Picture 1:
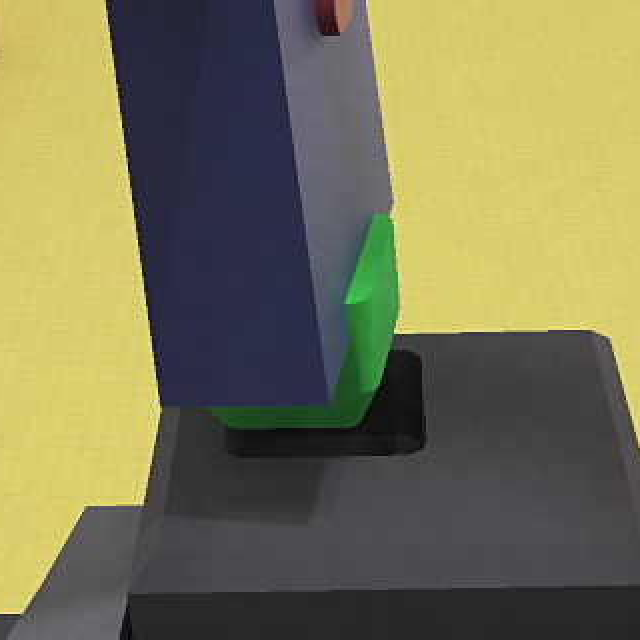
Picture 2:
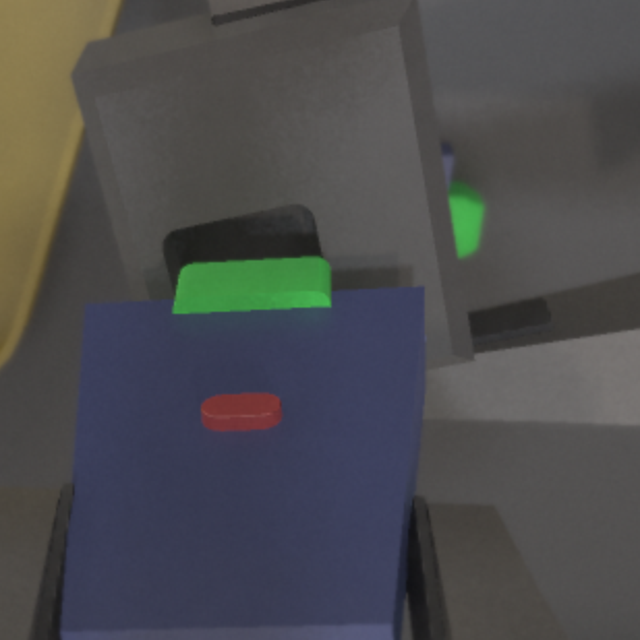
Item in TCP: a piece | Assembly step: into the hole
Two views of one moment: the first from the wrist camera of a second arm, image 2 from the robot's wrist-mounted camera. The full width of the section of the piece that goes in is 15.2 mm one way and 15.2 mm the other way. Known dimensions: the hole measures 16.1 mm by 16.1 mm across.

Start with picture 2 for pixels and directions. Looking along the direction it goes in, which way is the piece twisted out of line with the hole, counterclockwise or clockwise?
It's twisted 9° clockwise out of line.
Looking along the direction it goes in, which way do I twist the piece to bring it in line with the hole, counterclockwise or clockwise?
Twist it 9° counterclockwise.
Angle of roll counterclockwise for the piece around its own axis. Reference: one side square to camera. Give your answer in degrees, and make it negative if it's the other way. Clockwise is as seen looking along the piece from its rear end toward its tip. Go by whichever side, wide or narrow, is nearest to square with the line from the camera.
8
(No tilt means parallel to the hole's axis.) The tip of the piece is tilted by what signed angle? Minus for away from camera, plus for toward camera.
+5°
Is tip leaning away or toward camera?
toward
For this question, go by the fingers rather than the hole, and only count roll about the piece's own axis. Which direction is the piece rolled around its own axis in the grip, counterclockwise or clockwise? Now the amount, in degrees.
Counterclockwise, 7°
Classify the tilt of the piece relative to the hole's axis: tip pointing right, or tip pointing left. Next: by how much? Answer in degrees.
0°
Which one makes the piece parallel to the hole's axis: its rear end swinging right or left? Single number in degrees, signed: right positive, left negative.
0
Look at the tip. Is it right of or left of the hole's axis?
Right
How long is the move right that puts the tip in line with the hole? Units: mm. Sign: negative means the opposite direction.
-1.2
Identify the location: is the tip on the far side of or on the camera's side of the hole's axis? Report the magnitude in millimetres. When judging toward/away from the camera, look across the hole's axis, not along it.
Far side, 1.6 mm
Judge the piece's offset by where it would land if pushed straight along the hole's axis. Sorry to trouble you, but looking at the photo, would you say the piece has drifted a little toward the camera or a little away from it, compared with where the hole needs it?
away
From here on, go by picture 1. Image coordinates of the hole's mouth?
(326, 401)
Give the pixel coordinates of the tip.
(302, 392)
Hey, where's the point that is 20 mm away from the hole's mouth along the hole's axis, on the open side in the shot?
(317, 169)
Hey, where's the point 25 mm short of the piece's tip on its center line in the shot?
(260, 87)
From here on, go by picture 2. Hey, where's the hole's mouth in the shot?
(250, 289)
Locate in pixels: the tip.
(260, 308)
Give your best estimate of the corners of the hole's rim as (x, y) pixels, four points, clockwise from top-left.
(157, 233), (310, 200), (340, 343), (194, 371)
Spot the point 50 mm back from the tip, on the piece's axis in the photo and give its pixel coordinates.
(234, 602)
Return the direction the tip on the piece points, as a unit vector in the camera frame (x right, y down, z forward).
[0.09, -0.60, 0.80]
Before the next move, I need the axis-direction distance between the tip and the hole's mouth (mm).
1.3 mm
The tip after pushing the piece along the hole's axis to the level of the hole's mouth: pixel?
(260, 304)
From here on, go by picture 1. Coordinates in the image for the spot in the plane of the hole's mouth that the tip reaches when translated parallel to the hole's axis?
(303, 405)
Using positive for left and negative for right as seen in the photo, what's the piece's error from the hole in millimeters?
+1.9 mm
